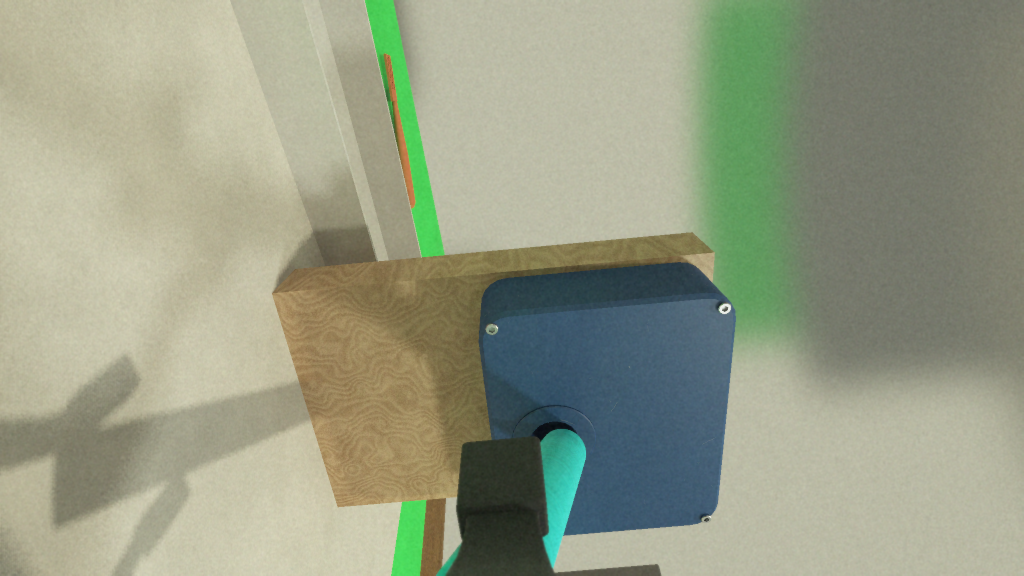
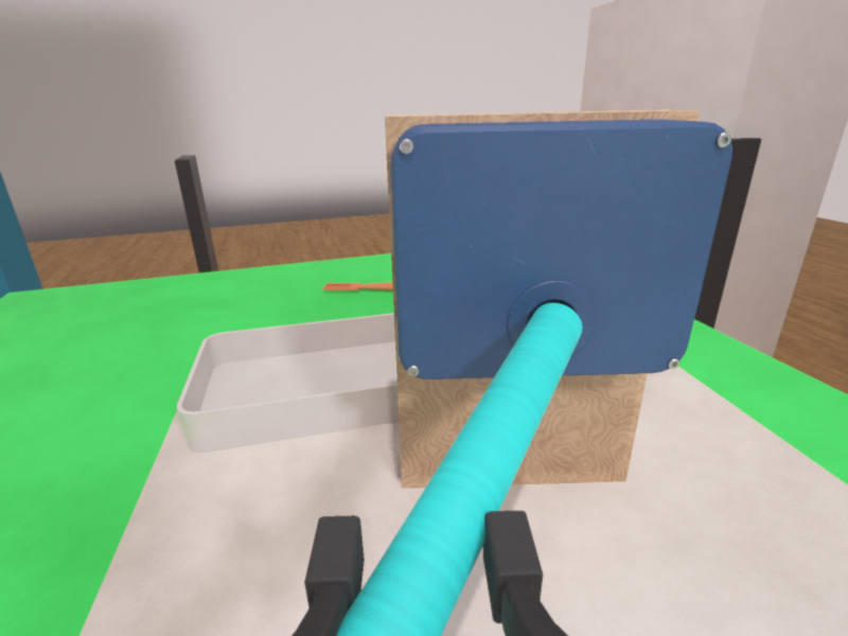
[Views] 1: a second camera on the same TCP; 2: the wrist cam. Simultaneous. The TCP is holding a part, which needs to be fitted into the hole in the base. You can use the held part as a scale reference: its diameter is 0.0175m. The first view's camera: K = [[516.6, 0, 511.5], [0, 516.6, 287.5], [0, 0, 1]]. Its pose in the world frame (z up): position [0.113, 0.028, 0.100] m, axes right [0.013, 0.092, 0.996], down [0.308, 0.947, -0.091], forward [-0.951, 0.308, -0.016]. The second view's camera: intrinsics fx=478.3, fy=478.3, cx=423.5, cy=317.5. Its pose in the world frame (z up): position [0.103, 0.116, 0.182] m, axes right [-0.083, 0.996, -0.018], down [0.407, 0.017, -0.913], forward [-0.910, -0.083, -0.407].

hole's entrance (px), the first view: [554, 441]
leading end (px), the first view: [562, 452]
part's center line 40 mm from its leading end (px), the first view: [548, 480]
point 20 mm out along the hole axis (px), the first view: [559, 479]
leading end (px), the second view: [556, 324]
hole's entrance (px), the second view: [552, 323]
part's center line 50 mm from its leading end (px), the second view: [505, 419]
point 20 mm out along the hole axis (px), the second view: [568, 348]
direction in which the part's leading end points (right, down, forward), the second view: [0.48, -0.52, 0.71]
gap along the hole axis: 7 mm
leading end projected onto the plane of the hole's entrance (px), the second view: [551, 316]
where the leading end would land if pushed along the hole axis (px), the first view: [560, 440]
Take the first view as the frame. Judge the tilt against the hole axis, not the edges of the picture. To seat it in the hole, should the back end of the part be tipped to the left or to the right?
right
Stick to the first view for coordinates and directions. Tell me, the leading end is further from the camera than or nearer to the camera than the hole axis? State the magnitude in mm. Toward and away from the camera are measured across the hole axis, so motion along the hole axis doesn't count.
0 mm
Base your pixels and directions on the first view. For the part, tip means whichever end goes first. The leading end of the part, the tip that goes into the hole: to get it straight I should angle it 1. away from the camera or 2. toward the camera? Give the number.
2
